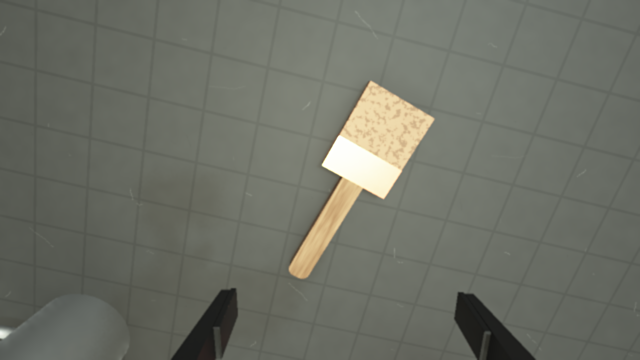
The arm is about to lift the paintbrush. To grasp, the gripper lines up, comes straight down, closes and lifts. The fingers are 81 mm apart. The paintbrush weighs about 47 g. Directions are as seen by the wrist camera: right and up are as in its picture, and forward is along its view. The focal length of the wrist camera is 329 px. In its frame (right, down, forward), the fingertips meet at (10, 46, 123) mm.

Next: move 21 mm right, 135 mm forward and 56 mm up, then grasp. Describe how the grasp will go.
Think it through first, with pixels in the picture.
Open fingertips: (307, 166) and (411, 168)
Their height above the table: 8 mm
Way in: clear.
The fingers overlap it by 5 mm from their tips.
Width at the pads: 63 mm
Once gripped, the pads press on it about 15° from head-on.
Weight: about 47 g
Center of mass: (356, 173), 10 mm horizontally from the middle of where it's gripped
The pads can hold that.
Answer: It's held firmly, and lifts cleanly.
